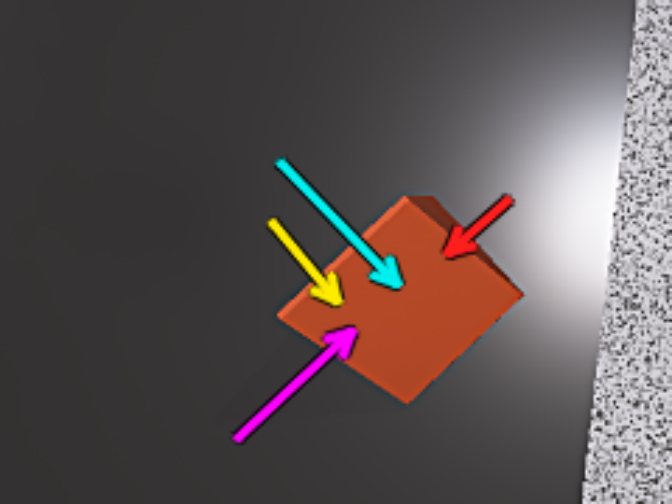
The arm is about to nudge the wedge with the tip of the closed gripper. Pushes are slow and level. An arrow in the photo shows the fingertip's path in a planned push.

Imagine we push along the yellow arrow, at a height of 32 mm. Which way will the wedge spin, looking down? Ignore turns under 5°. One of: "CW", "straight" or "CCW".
CCW
